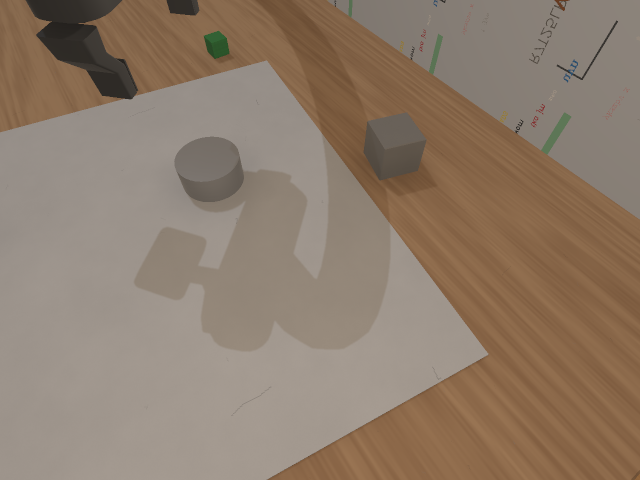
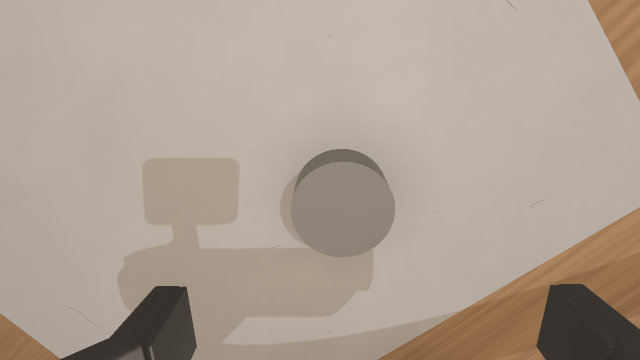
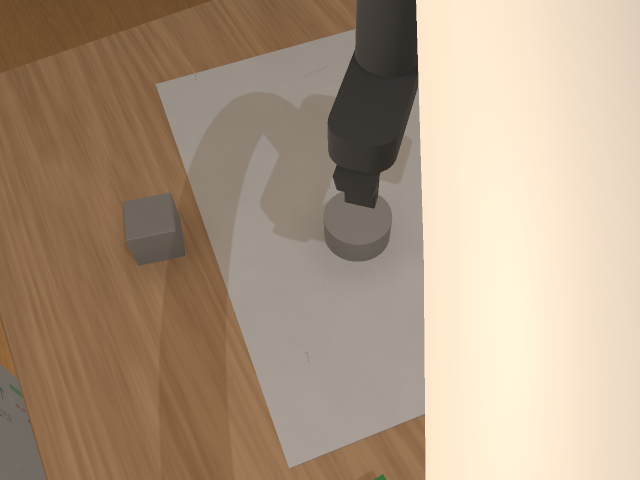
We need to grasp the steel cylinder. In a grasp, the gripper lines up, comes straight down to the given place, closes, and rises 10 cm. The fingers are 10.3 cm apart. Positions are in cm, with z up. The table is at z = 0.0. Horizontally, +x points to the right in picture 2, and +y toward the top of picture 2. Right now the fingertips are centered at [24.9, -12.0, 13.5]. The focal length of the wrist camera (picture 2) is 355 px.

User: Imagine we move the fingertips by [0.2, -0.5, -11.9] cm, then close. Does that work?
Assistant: Yes

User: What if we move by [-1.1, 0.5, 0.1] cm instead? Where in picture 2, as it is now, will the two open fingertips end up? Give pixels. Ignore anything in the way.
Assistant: [151, 307] and [509, 306]

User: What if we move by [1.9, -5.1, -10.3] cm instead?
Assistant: [292, 267] and [460, 266]

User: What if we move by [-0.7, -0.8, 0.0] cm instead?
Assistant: [172, 336] and [513, 336]
